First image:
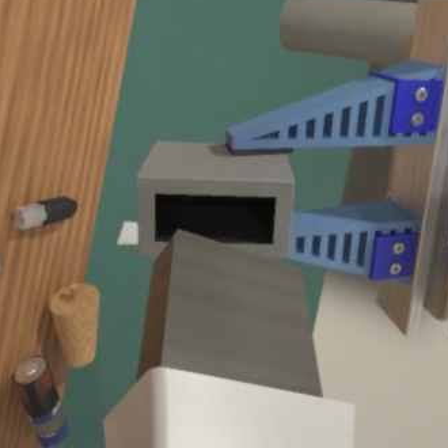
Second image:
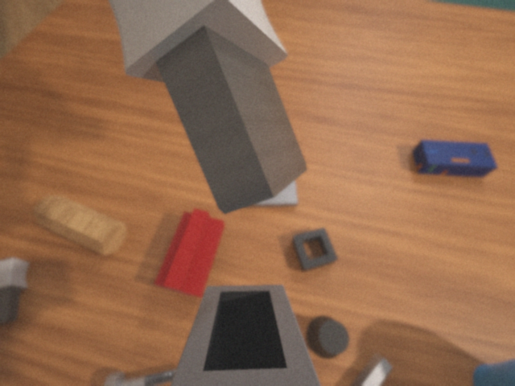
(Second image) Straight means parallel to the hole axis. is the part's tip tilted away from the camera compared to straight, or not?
yes
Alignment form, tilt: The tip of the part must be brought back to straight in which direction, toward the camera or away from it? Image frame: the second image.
The tip must be brought back 4° toward the camera.
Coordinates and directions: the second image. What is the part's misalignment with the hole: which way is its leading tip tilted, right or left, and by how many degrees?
Right, 22 degrees
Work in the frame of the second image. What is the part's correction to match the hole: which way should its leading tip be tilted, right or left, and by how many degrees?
Left, 22 degrees
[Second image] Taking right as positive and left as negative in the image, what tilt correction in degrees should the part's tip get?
-22°
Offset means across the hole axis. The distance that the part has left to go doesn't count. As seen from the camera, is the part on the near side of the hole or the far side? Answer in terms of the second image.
near
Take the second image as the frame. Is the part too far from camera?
No
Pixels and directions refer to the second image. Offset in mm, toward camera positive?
3.5 mm
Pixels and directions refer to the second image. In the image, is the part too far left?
No
